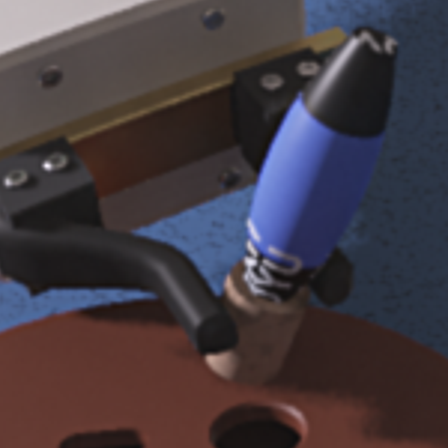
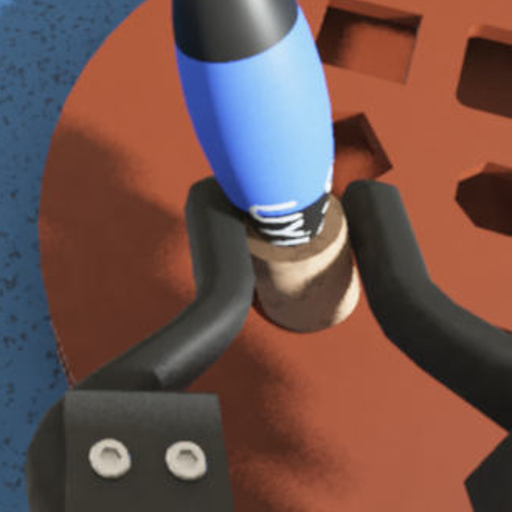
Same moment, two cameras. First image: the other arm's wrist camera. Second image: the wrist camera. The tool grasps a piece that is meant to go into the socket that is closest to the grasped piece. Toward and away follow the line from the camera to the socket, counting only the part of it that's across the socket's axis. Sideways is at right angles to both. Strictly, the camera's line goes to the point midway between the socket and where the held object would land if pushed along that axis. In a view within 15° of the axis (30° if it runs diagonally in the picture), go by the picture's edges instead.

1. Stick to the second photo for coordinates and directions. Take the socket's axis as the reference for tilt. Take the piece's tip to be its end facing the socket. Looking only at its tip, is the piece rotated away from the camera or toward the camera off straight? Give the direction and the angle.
Toward the camera, 5°
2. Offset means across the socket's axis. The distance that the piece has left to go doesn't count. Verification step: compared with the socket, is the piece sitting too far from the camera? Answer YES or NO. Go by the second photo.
NO
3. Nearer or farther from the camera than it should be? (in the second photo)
nearer
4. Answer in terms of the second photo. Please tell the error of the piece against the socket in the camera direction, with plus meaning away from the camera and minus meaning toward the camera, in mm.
-6.3 mm
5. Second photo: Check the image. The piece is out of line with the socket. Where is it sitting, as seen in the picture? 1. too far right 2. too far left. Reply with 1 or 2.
1
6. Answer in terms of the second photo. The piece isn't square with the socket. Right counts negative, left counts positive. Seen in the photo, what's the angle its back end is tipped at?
21°
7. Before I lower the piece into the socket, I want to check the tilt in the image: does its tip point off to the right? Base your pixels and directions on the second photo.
Yes
